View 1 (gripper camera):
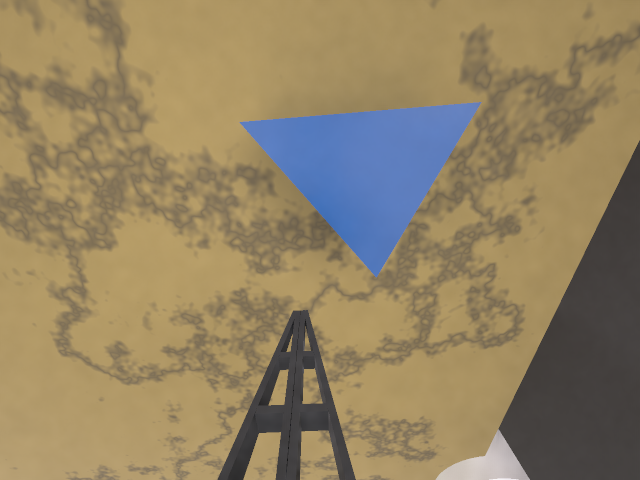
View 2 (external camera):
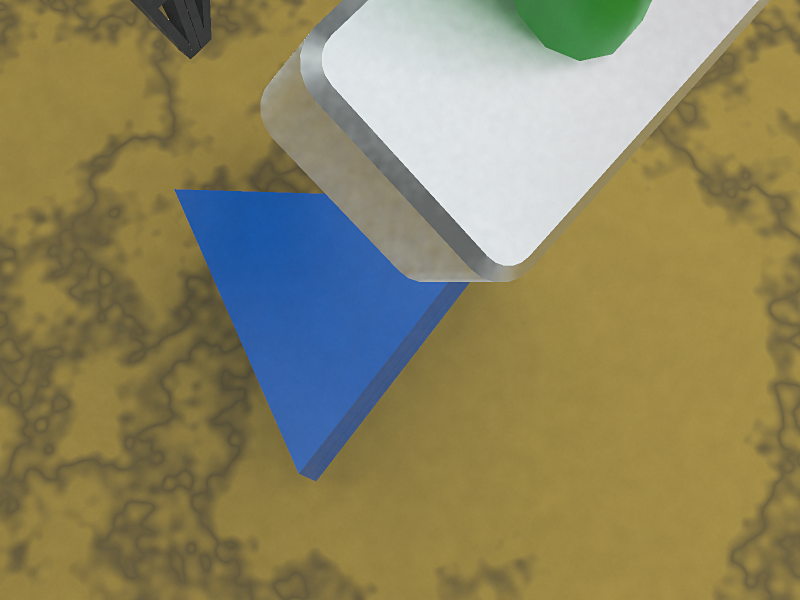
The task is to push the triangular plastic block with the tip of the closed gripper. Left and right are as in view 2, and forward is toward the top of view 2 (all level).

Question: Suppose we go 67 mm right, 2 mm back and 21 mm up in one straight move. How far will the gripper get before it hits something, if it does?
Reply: All the way
